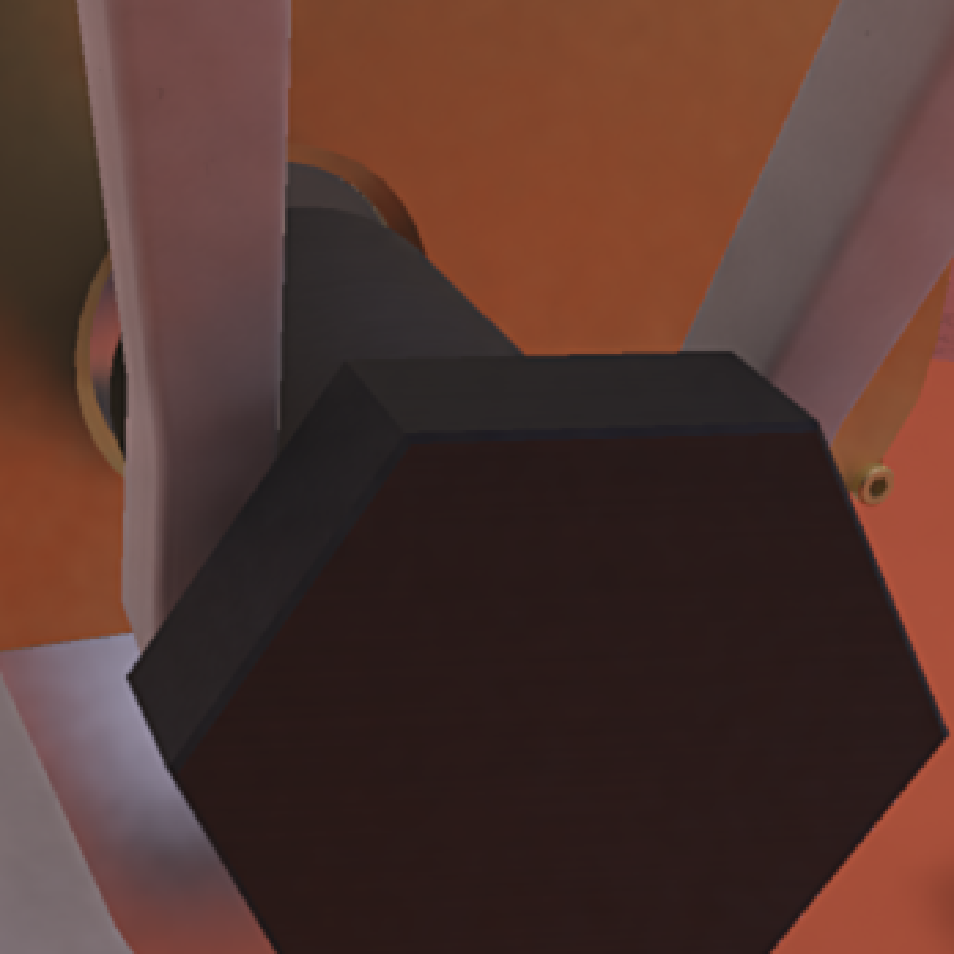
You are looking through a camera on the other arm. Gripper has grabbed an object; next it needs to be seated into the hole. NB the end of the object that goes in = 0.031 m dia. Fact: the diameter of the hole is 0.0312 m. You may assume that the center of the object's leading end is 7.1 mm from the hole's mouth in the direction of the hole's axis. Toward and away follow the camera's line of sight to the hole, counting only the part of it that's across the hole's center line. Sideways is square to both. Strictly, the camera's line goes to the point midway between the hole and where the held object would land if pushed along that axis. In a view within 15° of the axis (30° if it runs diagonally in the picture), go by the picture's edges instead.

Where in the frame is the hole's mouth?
[256, 334]
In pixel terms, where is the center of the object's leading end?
[280, 370]
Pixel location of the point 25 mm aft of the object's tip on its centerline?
[369, 490]
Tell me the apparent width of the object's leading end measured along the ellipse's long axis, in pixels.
315
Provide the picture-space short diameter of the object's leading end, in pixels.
276
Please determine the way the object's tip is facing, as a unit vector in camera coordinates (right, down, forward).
[-0.11, -0.38, 0.92]
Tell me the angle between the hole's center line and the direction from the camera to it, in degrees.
34
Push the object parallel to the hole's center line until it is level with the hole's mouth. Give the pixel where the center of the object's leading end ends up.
[243, 343]
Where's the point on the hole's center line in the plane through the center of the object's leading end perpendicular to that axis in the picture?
[294, 361]
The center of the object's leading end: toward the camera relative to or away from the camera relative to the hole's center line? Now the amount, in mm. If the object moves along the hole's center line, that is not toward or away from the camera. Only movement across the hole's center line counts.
0.6 mm toward
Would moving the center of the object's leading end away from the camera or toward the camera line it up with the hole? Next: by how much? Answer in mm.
0.6 mm away
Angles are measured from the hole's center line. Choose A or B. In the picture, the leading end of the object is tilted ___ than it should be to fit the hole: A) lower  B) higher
B
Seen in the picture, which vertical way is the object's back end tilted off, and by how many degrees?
Down, 7°
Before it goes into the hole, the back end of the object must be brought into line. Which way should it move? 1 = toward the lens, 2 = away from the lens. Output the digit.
2
